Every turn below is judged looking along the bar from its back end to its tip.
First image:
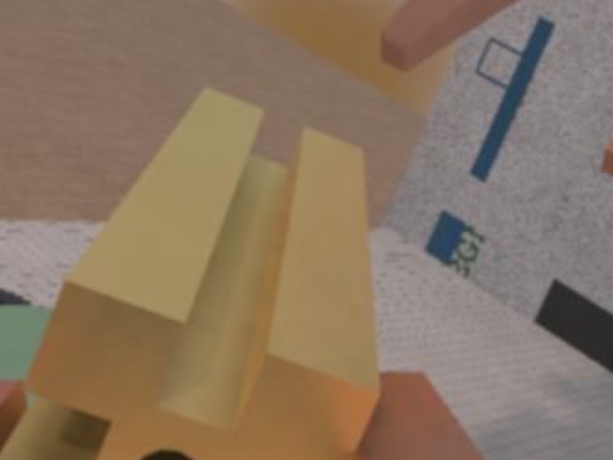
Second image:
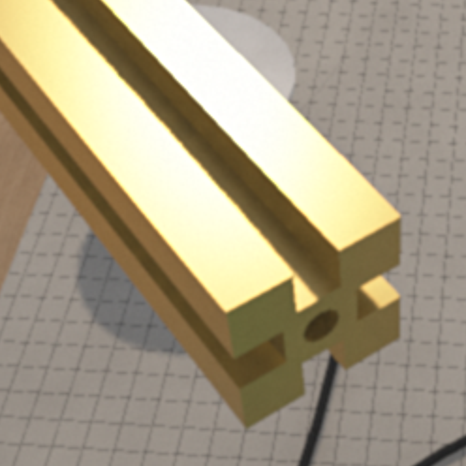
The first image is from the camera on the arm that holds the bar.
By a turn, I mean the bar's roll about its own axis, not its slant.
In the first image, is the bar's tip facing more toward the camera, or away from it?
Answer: Away
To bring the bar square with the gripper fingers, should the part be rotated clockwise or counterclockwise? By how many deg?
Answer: Counterclockwise, 24°
